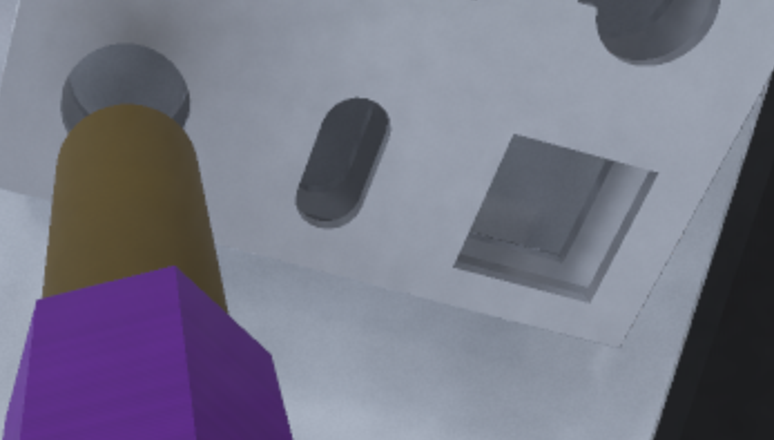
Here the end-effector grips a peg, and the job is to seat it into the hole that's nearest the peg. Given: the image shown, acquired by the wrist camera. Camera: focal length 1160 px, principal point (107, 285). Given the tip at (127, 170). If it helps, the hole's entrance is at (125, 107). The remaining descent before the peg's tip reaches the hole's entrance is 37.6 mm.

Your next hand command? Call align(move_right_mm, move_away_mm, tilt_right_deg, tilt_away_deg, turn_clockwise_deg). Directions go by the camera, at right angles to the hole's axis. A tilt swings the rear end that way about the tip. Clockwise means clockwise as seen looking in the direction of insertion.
align(-1.6, 0.5, -3, 2, 0)
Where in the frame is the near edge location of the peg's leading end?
(133, 109)
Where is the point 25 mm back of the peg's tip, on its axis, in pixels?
(129, 221)
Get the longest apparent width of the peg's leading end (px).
127
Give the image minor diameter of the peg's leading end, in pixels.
119
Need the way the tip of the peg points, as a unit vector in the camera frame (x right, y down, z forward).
[0.00, -0.44, 0.90]
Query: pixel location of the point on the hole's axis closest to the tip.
(118, 171)
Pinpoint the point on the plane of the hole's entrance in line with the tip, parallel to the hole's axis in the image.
(132, 106)
